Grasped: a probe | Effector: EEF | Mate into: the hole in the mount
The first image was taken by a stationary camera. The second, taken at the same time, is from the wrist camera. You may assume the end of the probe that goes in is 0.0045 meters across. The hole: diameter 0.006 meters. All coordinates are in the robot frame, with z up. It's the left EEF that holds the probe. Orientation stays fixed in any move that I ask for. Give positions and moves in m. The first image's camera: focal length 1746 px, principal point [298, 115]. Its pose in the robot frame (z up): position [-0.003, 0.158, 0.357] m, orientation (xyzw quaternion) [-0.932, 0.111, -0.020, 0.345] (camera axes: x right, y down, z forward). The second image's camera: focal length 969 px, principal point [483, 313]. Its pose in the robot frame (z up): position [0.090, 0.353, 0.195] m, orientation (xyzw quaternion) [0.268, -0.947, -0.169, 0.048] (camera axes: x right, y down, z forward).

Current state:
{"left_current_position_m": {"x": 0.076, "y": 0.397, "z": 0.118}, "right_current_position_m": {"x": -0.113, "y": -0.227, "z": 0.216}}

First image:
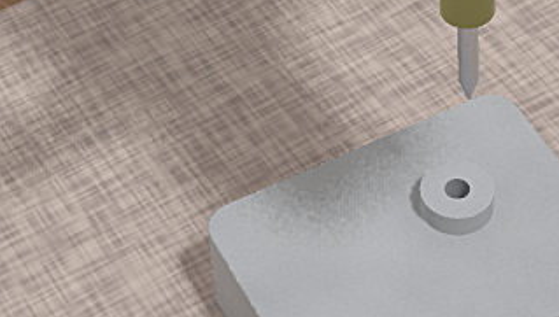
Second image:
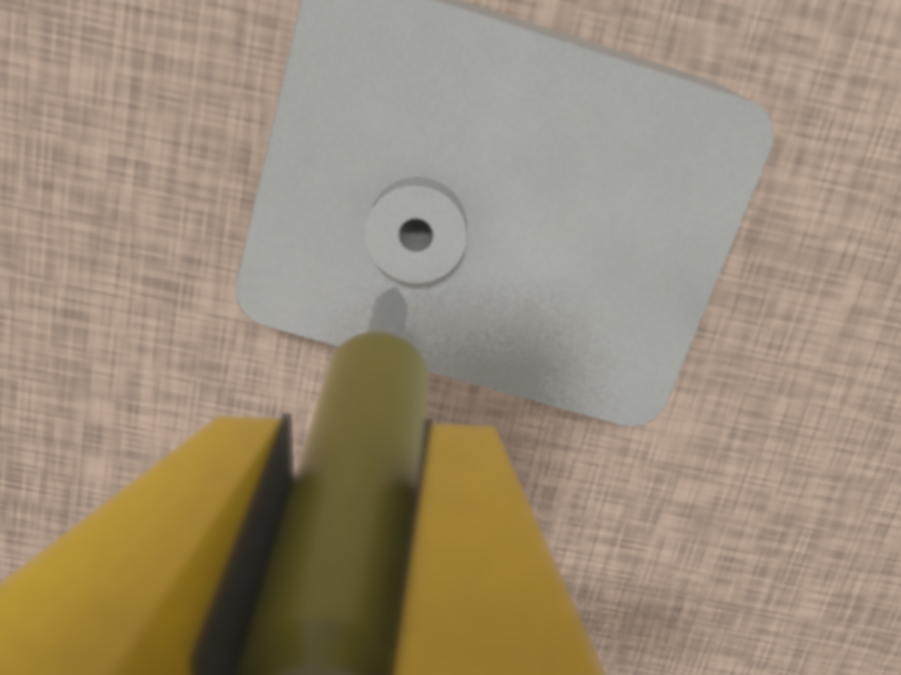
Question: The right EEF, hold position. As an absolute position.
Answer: {"x": -0.113, "y": -0.227, "z": 0.216}
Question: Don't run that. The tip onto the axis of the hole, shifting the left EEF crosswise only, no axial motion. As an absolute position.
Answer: {"x": 0.075, "y": 0.398, "z": 0.118}
